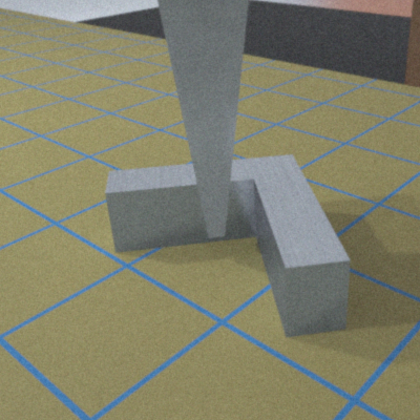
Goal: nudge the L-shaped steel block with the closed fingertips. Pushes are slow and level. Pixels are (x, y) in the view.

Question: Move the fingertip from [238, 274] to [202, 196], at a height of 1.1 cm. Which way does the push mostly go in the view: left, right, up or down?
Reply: up

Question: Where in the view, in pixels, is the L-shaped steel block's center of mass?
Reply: [242, 220]

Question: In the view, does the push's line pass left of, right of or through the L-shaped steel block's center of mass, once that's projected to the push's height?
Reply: Left of it

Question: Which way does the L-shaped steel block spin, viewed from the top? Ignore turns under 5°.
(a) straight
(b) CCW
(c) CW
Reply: c
